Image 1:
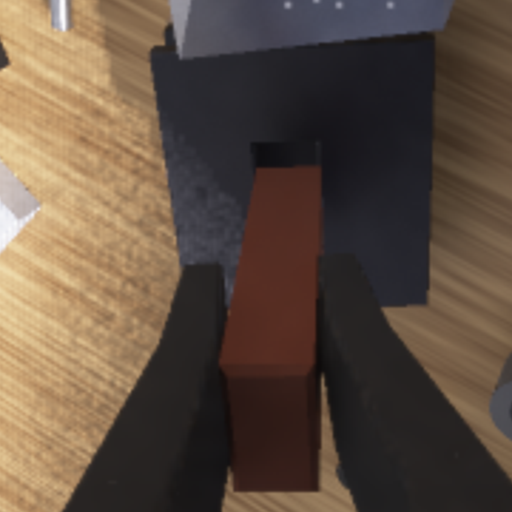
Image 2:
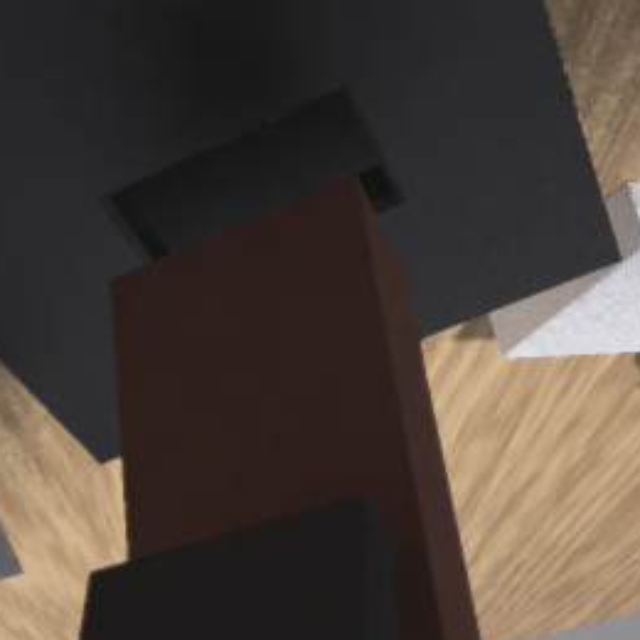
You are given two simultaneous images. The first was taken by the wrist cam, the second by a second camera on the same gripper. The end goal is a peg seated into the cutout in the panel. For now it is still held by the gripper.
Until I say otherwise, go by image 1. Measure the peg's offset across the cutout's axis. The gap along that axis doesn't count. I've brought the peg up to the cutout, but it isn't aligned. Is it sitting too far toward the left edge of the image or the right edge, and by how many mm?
The right edge, 1.2 mm
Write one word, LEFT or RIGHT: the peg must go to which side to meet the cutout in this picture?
LEFT
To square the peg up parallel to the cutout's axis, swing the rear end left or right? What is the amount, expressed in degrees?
0 deg
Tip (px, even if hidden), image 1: (291, 216)
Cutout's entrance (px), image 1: (288, 195)
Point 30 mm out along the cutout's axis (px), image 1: (281, 263)
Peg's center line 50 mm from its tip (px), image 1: (278, 358)
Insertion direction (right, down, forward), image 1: [0.05, -0.50, 0.86]
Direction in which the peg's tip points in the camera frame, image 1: [0.05, -0.50, 0.86]
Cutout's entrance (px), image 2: (253, 200)
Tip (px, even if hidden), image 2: (259, 268)
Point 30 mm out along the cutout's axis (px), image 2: (286, 439)
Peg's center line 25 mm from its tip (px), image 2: (287, 480)
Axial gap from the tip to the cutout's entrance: 10.3 mm
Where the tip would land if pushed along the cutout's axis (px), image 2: (248, 191)
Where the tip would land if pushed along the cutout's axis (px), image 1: (293, 195)
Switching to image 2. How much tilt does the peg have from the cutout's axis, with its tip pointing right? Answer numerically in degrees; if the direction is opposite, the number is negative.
0
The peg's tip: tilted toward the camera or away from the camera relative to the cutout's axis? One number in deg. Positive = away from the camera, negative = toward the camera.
0
